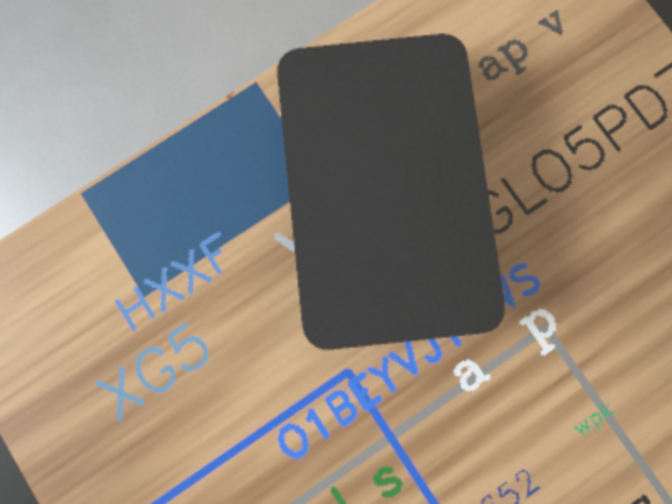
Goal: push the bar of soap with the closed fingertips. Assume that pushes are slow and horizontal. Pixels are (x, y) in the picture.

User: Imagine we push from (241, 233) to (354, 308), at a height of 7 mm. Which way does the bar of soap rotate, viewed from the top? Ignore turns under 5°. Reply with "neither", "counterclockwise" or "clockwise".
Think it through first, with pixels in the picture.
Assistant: In the picture, it goes mostly right.
The center of mass is at (382, 192).
The push's line passes below the center of mass.
Pushing right, below the center of mass, turns it counterclockwise.
Answer: counterclockwise
